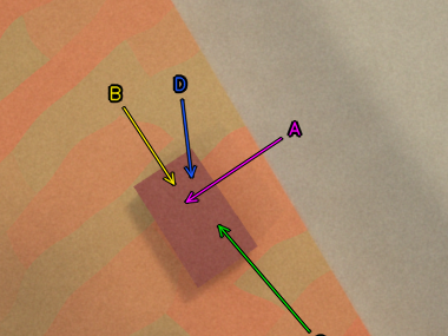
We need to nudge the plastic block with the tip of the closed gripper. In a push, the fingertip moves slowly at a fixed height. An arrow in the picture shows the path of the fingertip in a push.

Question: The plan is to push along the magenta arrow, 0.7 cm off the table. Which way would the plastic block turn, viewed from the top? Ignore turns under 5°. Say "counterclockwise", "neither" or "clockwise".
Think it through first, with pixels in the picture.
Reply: The push goes from [281, 138] to [186, 201].
In the picture, it goes mostly left.
The center of mass is at [196, 217].
The push's line passes above the center of mass.
Pushing left, above the center of mass, turns it counterclockwise.
Answer: counterclockwise
